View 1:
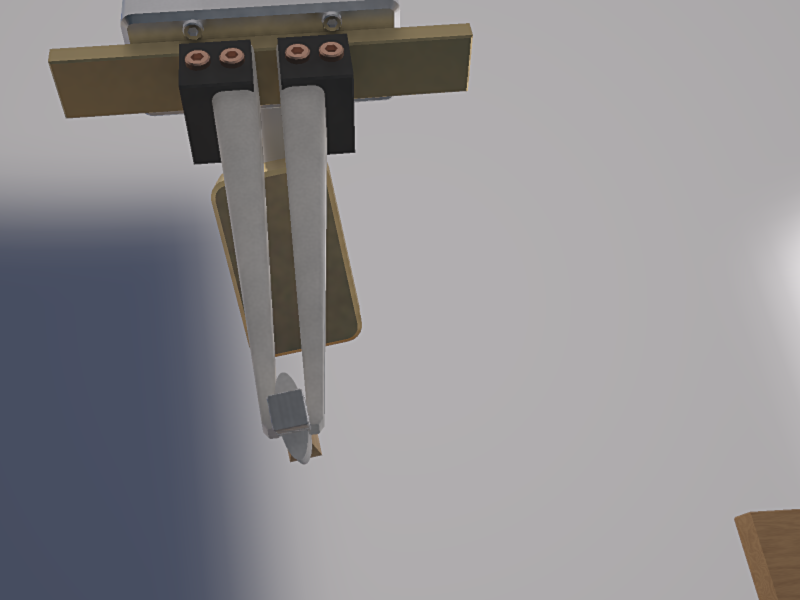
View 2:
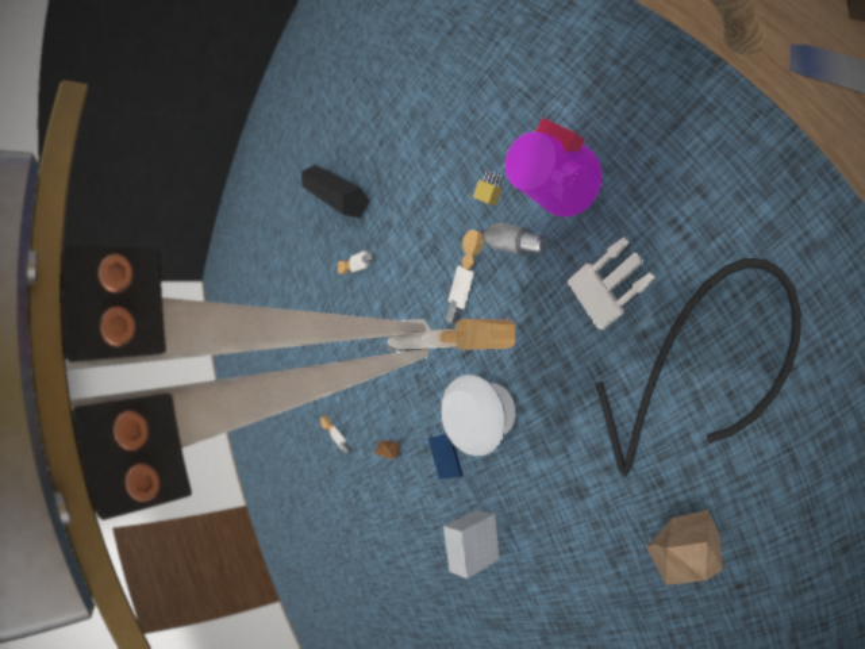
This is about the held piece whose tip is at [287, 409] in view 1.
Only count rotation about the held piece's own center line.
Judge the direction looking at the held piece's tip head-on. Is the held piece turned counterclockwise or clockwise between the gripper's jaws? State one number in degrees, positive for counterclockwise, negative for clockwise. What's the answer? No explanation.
6.6
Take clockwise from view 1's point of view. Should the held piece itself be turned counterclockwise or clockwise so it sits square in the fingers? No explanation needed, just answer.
clockwise
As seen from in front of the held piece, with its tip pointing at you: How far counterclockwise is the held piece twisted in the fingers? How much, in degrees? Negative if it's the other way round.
6.6
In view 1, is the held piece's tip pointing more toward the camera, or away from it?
toward
